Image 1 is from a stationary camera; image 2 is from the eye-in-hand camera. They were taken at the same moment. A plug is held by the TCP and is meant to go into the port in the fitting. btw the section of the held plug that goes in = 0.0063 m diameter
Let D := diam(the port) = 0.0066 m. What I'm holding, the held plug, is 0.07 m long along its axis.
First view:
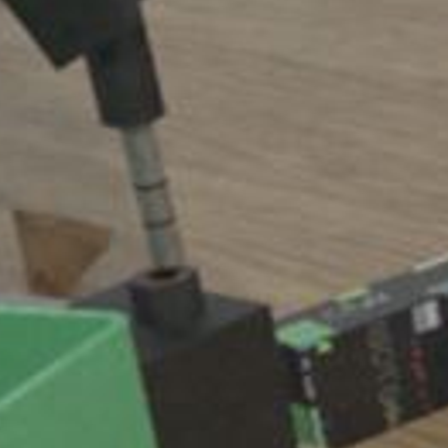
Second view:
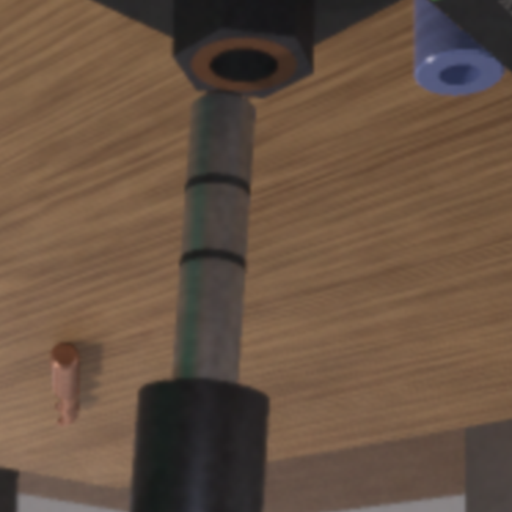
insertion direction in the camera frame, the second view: [0.02, -0.99, 0.13]
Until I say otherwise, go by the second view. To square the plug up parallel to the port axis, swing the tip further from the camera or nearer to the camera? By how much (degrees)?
1° nearer
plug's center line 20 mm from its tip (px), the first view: (146, 167)
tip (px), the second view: (224, 100)
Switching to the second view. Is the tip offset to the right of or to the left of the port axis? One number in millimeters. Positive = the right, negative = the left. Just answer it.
-2
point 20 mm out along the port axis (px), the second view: (240, 264)
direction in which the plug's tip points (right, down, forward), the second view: [0.07, -0.99, 0.15]
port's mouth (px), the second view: (243, 65)
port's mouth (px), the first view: (162, 275)
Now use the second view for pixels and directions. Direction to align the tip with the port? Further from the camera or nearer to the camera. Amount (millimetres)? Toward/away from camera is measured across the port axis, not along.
2 mm nearer
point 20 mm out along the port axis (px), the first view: (140, 176)
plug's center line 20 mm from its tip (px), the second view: (210, 296)
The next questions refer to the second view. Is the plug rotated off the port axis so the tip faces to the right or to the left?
right
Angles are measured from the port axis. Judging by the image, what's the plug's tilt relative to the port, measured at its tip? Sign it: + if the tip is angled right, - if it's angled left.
3°
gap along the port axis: 3 mm
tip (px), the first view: (170, 265)
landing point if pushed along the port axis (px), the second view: (224, 76)
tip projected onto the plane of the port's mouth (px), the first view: (172, 277)
